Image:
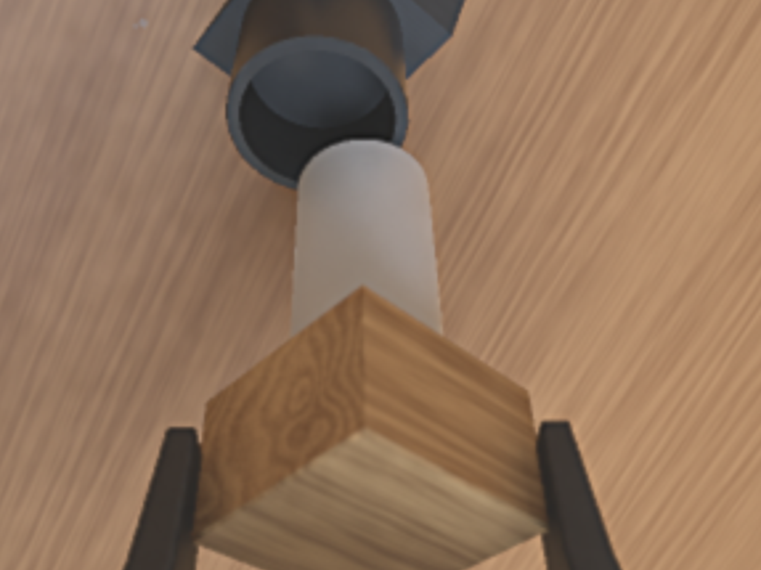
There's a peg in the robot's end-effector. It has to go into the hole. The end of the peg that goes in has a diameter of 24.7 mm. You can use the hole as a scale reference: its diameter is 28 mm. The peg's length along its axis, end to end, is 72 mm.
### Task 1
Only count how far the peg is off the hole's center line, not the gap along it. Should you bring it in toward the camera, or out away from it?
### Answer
In toward the camera
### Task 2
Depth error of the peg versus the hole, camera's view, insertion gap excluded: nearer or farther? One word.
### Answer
farther
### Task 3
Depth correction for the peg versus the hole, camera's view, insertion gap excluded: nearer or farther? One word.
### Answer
nearer
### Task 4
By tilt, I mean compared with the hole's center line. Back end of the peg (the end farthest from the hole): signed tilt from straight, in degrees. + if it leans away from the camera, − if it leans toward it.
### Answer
2.8°
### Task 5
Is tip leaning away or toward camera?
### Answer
toward
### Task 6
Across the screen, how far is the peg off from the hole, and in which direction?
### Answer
8.6 mm to the right
